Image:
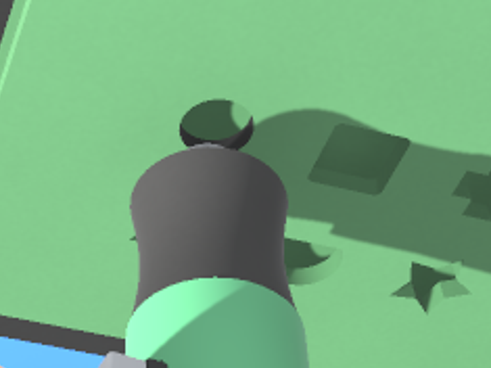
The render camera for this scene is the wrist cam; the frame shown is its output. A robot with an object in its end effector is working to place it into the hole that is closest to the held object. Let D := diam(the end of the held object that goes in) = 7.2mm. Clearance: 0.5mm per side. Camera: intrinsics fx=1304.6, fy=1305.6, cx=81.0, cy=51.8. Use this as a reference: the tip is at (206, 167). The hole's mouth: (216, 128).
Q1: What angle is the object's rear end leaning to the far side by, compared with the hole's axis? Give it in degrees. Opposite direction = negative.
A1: -1.3

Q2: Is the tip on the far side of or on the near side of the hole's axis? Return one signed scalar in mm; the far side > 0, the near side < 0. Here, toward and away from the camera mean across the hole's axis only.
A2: 1.1

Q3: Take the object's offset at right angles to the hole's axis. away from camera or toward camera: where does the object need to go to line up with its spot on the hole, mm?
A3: toward camera, 1.1 mm

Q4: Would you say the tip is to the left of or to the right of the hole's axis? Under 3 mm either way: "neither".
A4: neither

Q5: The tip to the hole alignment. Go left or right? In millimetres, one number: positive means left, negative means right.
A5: -1.6

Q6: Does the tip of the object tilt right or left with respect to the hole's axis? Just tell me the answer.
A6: right

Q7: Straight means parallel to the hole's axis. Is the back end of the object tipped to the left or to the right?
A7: left
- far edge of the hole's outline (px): (219, 155)
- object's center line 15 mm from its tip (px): (211, 270)
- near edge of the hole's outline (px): (213, 99)
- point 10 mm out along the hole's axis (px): (224, 191)
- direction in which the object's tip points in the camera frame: [0.04, -0.59, 0.80]
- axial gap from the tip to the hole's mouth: 4.9 mm
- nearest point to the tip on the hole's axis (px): (220, 158)
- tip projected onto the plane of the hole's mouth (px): (203, 137)
